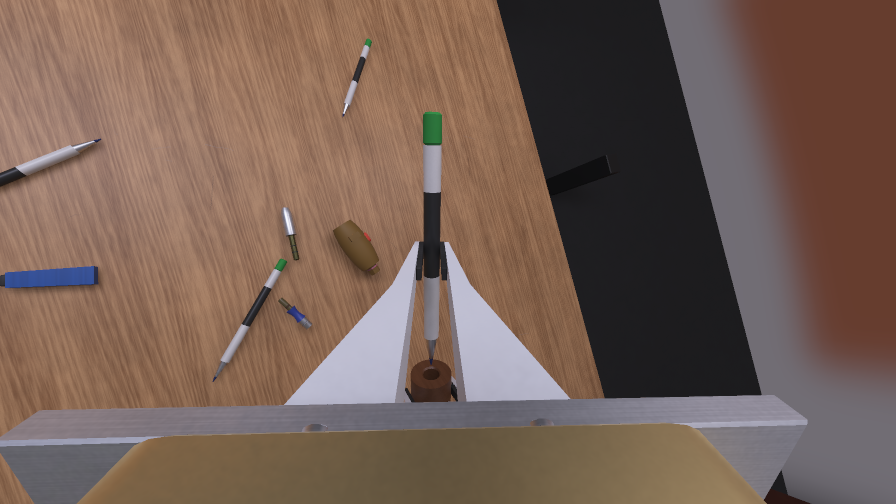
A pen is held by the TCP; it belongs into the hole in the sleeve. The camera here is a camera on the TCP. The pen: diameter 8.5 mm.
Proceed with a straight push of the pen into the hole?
Yes. It's lined up and straight, so push it straight in.
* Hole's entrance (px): (431, 373)
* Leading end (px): (431, 364)
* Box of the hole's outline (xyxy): [423, 367, 439, 379]
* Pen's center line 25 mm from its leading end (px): (431, 328)
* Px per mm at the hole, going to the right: 1.7
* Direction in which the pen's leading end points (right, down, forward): [-0.02, 0.94, 0.34]
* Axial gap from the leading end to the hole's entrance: 6.3 mm
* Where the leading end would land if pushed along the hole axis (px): (431, 372)
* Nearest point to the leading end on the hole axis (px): (431, 364)
